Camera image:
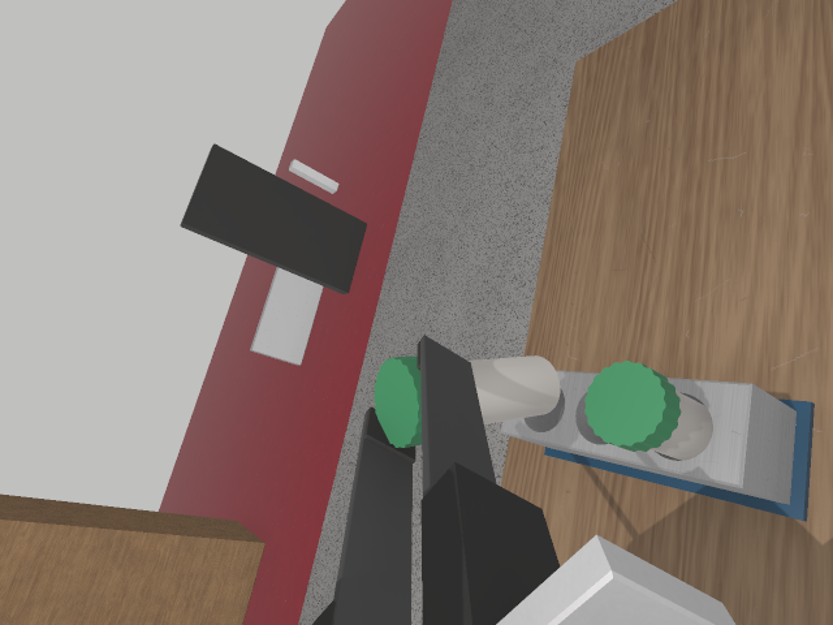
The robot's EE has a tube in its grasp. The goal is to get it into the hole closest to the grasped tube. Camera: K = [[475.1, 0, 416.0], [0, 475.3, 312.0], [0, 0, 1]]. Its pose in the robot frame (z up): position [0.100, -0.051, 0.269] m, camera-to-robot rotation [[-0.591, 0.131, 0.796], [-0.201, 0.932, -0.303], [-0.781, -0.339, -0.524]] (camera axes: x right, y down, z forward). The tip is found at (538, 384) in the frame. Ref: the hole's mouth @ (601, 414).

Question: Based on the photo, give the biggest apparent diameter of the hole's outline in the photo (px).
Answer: 59 px
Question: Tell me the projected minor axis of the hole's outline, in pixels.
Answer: 53 px
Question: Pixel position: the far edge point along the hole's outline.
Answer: (577, 405)
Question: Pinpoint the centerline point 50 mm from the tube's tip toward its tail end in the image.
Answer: (451, 395)
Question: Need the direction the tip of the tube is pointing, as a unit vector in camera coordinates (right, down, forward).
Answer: [0.84, 0.00, 0.54]
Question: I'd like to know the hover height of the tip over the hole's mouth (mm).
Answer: 44 mm
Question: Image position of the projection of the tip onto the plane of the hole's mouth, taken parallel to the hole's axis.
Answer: (594, 407)
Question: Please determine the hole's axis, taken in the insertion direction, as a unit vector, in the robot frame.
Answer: [0.00, 0.00, -1.00]
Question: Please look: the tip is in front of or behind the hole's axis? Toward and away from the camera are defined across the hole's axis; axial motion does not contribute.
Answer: behind
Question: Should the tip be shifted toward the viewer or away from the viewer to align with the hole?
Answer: toward
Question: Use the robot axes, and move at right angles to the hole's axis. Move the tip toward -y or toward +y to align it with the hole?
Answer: +y
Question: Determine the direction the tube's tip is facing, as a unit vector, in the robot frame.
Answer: [-0.07, -0.34, -0.94]
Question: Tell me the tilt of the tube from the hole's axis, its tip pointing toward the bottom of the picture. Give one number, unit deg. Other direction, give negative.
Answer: -20
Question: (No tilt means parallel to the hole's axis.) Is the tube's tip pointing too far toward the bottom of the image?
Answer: No
